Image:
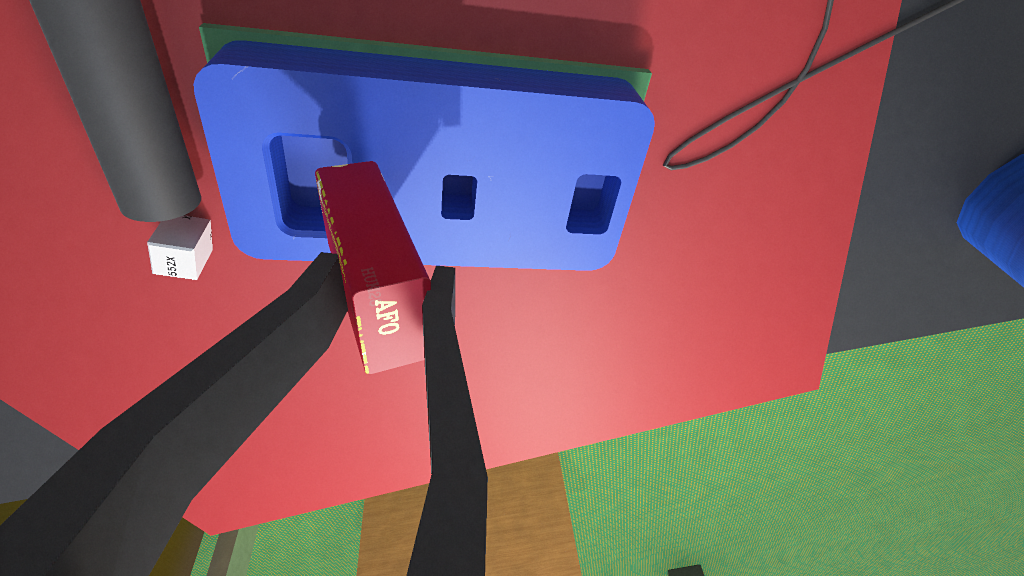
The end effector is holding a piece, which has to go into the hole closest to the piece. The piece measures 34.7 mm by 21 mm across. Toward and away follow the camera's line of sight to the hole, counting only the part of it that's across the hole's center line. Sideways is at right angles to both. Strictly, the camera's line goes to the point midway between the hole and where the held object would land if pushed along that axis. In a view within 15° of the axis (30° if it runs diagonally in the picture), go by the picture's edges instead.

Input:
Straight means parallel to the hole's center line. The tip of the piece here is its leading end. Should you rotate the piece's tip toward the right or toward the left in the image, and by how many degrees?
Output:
Toward the right, 17°
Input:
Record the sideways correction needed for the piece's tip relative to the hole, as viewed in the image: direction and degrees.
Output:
Right, 17°
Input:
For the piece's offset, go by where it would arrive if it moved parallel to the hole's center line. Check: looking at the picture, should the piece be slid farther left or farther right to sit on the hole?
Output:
Farther left
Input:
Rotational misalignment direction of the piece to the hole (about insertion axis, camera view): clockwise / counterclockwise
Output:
counterclockwise
